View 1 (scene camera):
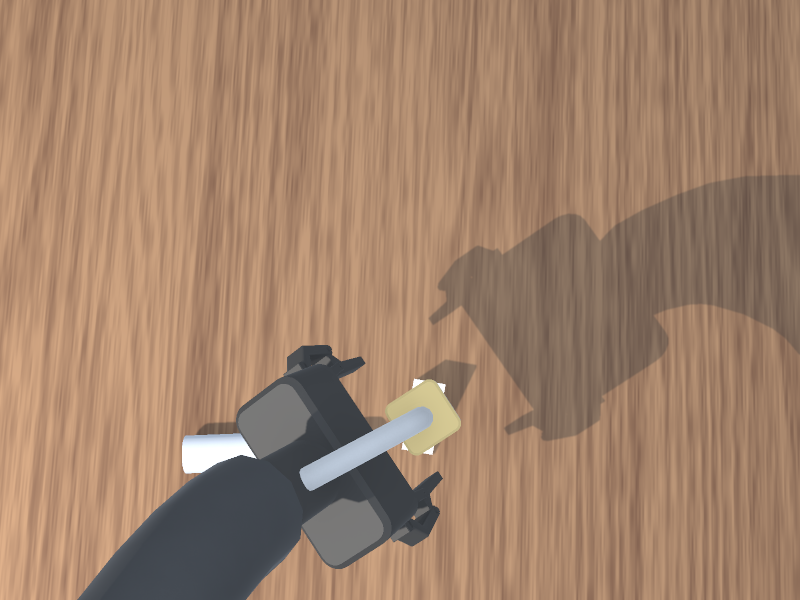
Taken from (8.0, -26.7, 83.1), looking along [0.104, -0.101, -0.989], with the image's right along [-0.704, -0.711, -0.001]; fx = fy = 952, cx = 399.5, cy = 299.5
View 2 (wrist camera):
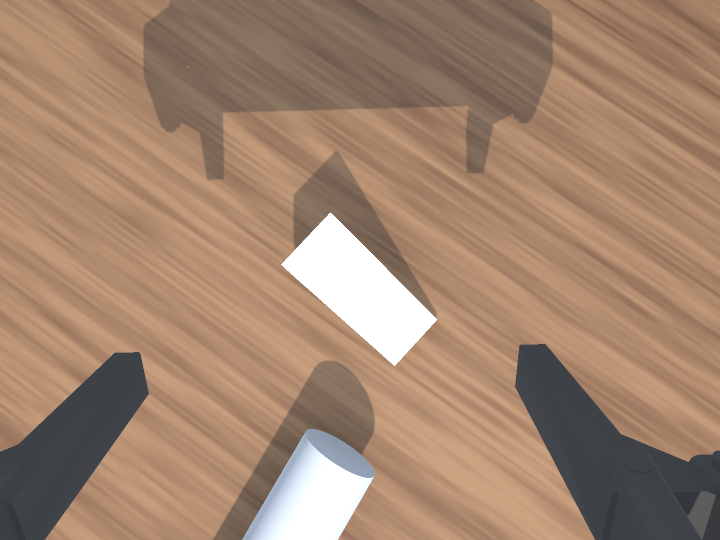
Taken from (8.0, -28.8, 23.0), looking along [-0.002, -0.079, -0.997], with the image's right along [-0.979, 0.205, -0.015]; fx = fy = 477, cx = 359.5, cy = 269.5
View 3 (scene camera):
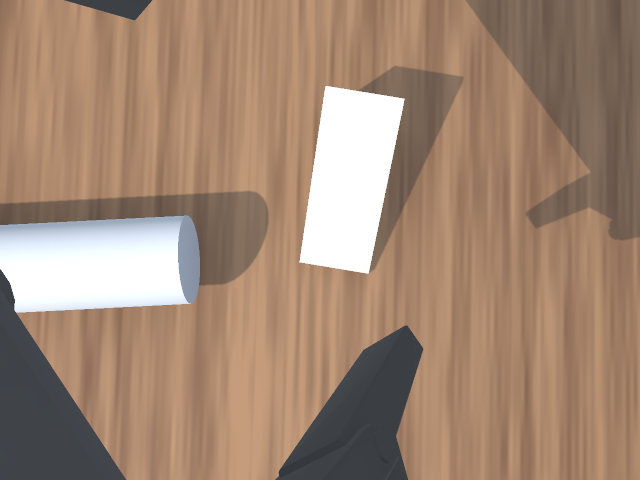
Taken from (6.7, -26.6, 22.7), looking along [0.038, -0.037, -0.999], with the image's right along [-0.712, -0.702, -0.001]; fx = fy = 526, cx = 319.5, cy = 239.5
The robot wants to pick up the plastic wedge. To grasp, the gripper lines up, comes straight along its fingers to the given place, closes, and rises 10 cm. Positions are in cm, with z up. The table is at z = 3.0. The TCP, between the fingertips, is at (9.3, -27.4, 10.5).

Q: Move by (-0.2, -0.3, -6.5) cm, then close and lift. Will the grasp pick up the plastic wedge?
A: No

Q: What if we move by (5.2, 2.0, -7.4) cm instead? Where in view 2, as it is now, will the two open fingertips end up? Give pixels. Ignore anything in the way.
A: (113, 423) and (348, 419)

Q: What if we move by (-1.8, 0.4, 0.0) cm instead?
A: (216, 373) and (590, 366)

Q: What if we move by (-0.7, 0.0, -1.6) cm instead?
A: (192, 360) and (521, 353)

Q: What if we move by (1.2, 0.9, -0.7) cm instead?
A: (117, 413) and (472, 406)

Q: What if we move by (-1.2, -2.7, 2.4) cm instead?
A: (126, 255) and (577, 245)

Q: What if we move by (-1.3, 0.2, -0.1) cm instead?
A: (196, 371) and (565, 364)

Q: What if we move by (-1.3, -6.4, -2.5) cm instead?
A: (185, 159) and (485, 152)
